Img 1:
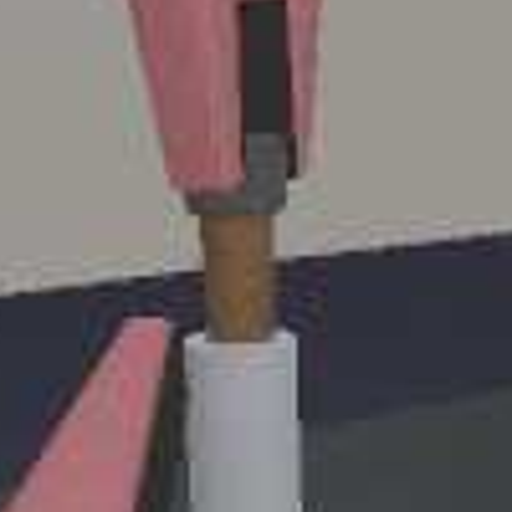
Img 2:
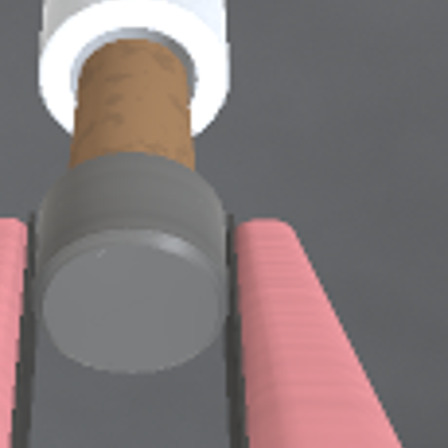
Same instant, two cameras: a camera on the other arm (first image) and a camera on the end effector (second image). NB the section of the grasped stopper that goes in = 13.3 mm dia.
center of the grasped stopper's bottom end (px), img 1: (240, 337)
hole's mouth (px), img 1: (239, 337)
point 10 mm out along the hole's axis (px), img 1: (237, 284)
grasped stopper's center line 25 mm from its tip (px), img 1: (235, 202)
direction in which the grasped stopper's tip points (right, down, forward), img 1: [0.02, 0.98, 0.21]
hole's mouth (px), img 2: (133, 80)
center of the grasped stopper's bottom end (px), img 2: (132, 83)
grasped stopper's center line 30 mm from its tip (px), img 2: (131, 264)
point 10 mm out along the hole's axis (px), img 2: (133, 136)
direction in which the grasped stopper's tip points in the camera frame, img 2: [0.01, -0.66, 0.75]
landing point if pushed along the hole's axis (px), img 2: (132, 82)
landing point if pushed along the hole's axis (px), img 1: (240, 338)
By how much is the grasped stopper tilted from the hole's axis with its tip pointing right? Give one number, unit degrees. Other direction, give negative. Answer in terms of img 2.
0
